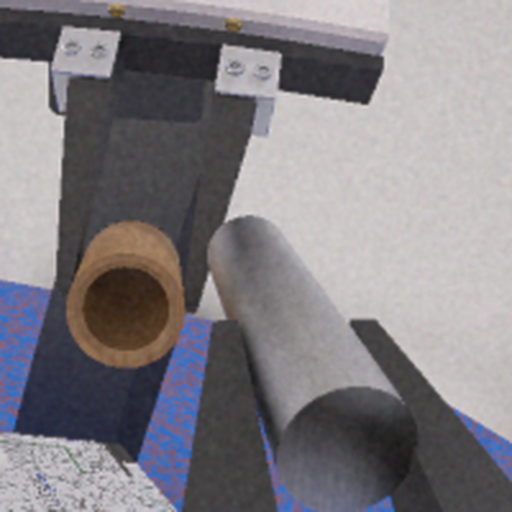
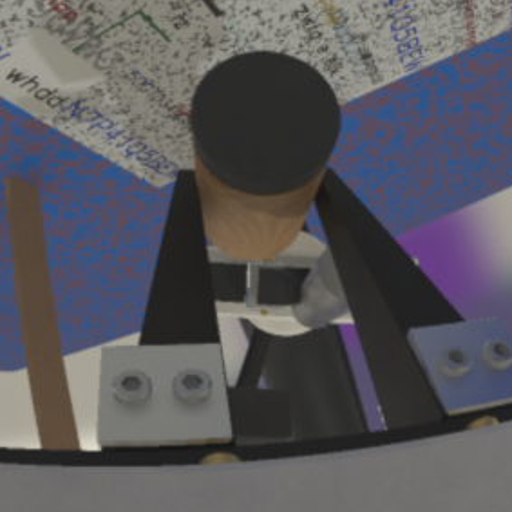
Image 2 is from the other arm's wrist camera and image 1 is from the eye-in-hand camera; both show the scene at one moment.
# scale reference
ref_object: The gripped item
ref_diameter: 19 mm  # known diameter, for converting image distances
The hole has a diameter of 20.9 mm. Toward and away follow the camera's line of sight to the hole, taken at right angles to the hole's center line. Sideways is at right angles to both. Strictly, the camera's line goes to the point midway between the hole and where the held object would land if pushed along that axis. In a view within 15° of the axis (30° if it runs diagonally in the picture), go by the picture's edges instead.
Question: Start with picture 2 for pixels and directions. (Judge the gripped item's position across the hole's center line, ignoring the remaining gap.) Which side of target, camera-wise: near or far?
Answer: Near.
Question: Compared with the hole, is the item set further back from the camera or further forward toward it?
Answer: Further forward
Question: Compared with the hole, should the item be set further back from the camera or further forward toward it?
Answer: Further back
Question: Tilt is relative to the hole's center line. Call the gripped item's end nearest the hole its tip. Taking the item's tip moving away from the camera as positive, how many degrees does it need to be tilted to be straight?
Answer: 4.8°
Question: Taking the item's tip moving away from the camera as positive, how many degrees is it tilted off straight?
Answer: -4.8°
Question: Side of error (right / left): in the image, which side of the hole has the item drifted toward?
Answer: Right
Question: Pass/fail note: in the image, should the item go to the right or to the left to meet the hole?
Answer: To the left
